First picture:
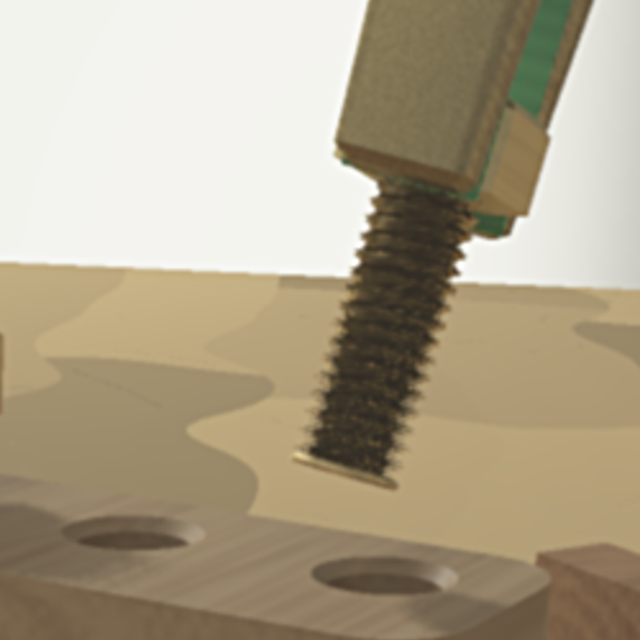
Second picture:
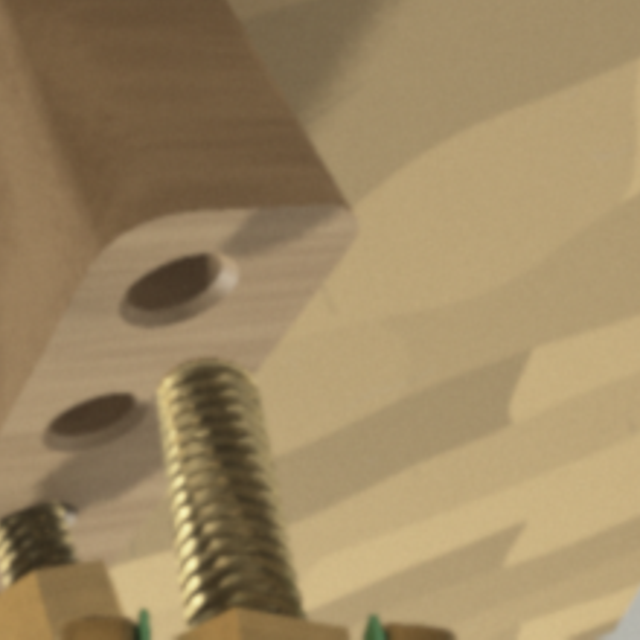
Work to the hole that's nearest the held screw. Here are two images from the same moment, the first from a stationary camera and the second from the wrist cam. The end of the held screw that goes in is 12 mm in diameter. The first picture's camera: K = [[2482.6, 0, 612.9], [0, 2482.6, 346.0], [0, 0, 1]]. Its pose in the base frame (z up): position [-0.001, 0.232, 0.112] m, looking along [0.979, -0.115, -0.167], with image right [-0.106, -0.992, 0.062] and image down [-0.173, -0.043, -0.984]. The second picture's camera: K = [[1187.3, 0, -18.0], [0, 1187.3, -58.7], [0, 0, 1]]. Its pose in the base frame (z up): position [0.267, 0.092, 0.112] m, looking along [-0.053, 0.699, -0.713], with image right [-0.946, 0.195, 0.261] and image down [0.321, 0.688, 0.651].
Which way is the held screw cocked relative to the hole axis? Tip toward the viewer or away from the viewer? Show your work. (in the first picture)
If it were straight, the held screw would be seen about 77° from end-on
It's seen about 91° from end-on
Its rear end leans 91 - 77 = 14° away from the viewer, so its tip points toward the viewer
Answer: Toward
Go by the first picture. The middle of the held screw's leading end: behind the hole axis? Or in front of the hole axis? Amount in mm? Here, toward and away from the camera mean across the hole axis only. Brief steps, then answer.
The first picture: tip at [343, 476], hole at [384, 575]
The second picture: tip at [206, 389], hole at [179, 291]
Let g be the gap along the axis, d the offset away from the first picture's camera, and s the offset to the right in the first picture
s ≈ -4.7 mm
In the first picture it looks 10.1 mm out along the axis: 0.97 g + 0.26 d = 10.1
In the second picture it looks -1.6 mm across the axis (right is positive): -0.99 d + 0.14 s = -1.6
Solving: g = 10.2 mm, d = 1.0 mm
Answer: 1.0 mm behind
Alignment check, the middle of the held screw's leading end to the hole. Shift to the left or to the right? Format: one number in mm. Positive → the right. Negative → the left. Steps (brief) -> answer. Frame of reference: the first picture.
Tip at [343, 476], hole at [384, 575]
Gap along the axis ≈ 10.2 mm
Pushed straight in, it lands at [339, 571]
Its miss has a component of 45.4 px to the left
Scale that way ≈ 9.63 px/mm
Offset = 45.4 / 9.63 = 4.7 mm
Answer: 4.7
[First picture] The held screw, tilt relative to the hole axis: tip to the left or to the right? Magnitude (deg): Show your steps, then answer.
Tip at [343, 476]
30 mm back along its center line: [426, 201]
If it were straight, that would be at [356, 188]
The difference has a component of 70.4 px to the right
At about 9.72 px/mm, that's 70.4 / 9.72 = 7.2 mm
Its rear end leans asin(7.2 / 30) = 14° that way, so its tip points to the left
Answer: 14° left
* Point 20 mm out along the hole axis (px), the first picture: [393, 387]
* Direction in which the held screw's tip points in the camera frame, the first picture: [-0.28, 0.96, -0.10]
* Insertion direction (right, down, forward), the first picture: [-0.06, 0.98, 0.17]
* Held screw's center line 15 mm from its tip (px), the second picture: [226, 507]
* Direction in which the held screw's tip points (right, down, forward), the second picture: [0.02, -0.52, 0.85]
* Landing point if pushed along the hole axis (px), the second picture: [174, 313]
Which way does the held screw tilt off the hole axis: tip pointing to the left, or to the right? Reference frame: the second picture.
Right
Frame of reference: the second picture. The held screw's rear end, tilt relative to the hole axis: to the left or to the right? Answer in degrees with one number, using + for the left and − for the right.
12
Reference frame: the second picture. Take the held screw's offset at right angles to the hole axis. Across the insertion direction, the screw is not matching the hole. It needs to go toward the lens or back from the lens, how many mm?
Toward the lens, 4.5 mm.
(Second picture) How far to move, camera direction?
4.5 mm toward the camera.
